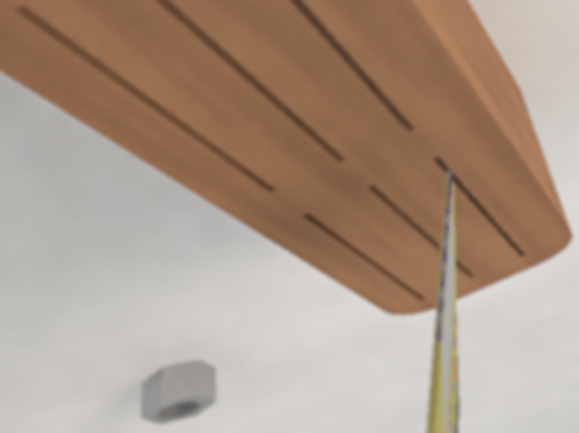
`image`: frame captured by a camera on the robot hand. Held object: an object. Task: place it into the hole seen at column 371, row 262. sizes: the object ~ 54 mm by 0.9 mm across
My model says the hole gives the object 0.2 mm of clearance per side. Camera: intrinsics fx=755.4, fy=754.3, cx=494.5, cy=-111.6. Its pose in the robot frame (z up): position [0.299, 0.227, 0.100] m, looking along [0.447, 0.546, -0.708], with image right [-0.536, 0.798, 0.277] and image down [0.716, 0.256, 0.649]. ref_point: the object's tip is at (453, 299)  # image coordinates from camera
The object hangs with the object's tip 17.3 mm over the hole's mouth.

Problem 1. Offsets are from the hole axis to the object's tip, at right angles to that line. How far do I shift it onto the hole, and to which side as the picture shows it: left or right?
13 mm to the left

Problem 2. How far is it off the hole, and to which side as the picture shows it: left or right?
13 mm to the right

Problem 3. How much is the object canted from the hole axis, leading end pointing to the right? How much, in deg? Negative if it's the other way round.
15

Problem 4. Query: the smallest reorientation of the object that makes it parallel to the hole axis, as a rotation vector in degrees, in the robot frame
[-24, 8, 0]

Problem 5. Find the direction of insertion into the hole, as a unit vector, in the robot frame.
[0.00, 0.00, -1.00]

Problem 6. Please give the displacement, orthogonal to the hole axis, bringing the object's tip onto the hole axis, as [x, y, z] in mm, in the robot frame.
[22.6, -0.2, 0.0]

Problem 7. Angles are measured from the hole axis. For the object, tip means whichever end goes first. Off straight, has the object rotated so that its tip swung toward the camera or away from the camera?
Away from the camera

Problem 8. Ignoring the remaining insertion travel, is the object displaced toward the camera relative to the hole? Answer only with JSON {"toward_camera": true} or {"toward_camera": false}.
{"toward_camera": true}

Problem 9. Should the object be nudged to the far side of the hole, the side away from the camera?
Yes

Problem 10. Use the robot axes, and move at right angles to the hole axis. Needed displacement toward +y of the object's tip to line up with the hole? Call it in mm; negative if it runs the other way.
0

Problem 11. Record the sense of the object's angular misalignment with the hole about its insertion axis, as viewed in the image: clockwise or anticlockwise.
clockwise

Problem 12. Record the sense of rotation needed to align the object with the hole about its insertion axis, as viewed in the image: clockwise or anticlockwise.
anticlockwise

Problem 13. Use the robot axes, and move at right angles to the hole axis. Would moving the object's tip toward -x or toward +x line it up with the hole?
+x

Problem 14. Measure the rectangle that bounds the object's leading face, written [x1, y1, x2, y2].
[447, 177, 459, 404]

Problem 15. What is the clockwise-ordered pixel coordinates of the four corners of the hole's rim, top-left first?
(305, 218), (311, 215), (423, 296), (418, 298)

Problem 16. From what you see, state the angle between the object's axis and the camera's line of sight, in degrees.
51°

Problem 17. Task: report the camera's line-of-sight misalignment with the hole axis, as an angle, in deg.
67°

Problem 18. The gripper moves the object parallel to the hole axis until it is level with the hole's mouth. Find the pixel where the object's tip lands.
(430, 200)

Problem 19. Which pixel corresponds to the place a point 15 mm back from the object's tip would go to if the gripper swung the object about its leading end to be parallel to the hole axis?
(477, 403)
